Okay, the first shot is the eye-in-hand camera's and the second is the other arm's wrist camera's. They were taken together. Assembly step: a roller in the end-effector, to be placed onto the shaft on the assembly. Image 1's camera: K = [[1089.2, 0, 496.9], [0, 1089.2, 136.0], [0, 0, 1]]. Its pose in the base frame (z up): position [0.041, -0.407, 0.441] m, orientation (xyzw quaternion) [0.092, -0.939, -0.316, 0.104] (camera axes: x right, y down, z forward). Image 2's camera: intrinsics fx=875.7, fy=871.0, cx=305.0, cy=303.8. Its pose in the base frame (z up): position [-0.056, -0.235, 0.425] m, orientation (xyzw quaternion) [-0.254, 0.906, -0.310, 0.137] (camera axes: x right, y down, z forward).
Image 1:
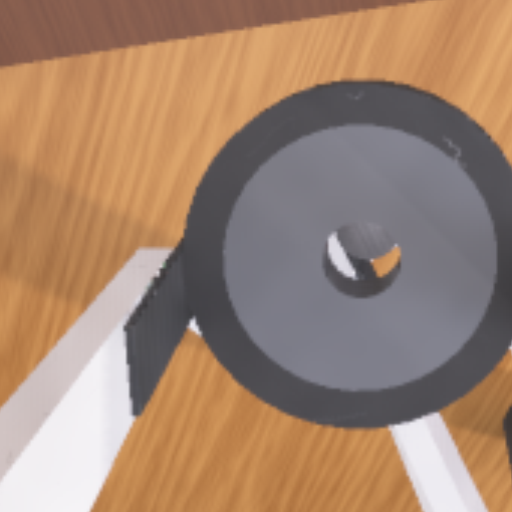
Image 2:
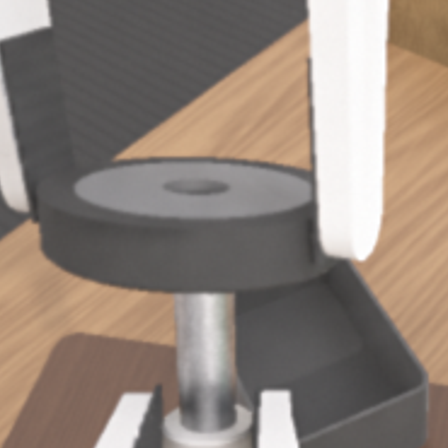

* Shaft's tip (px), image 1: (367, 227)
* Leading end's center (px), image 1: (365, 244)
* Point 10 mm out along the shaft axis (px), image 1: (360, 242)
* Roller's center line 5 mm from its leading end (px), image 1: (363, 252)
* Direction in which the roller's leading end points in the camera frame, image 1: [-0.07, -0.13, 0.99]
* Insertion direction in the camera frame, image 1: [-0.02, -0.12, 0.99]
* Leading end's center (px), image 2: (196, 244)
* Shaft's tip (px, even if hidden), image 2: (202, 268)
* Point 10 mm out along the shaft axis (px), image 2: (200, 208)
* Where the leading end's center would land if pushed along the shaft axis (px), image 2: (198, 271)
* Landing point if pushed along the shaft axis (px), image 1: (368, 237)
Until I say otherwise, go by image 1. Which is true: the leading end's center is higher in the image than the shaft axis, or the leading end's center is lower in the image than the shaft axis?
Lower
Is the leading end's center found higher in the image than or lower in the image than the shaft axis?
Lower
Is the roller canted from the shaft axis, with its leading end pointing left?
Yes
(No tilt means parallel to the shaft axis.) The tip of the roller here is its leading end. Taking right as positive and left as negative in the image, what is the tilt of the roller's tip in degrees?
-3°
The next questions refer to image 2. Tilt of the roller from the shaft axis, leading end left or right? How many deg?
Left, 2 deg
